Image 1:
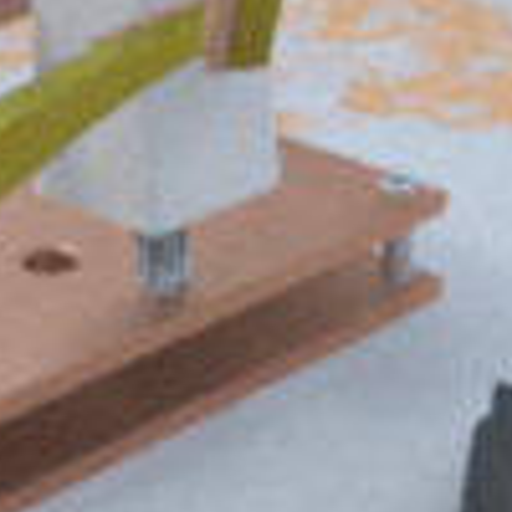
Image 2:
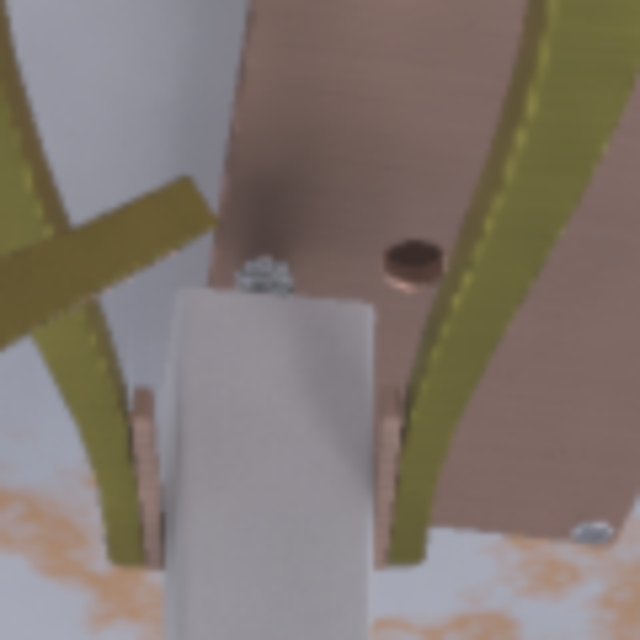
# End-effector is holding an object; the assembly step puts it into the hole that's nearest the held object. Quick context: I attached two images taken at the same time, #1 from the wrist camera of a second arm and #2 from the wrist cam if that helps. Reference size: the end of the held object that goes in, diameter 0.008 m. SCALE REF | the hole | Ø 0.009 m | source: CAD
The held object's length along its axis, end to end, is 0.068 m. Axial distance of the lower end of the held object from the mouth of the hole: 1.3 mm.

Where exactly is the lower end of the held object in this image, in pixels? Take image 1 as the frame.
(163, 283)
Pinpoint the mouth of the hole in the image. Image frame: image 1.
(50, 259)
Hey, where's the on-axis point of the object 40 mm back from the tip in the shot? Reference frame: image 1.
(148, 26)
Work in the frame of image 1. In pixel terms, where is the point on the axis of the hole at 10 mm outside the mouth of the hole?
(47, 201)
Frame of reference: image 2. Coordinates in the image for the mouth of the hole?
(414, 265)
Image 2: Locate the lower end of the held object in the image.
(264, 277)
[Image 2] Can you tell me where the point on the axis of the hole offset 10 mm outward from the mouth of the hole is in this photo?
(416, 317)
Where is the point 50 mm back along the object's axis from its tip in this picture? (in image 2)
(264, 570)
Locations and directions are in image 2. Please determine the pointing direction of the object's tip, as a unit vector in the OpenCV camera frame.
[0.00, -0.87, 0.49]
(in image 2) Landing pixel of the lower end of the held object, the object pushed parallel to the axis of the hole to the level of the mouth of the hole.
(264, 270)
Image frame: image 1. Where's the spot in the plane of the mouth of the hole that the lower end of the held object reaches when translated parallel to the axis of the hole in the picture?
(163, 291)
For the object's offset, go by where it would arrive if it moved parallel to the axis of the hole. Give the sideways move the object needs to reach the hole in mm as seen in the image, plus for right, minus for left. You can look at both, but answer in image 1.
-17.0 mm
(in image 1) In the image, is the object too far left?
No
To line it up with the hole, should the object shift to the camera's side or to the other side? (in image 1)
the other side
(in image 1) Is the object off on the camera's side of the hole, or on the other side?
the camera's side
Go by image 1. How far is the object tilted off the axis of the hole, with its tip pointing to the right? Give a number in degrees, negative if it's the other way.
1
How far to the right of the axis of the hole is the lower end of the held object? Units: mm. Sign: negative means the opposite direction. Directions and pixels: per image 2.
-21.1
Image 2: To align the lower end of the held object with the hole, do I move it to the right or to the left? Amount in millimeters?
right, 21.1 mm
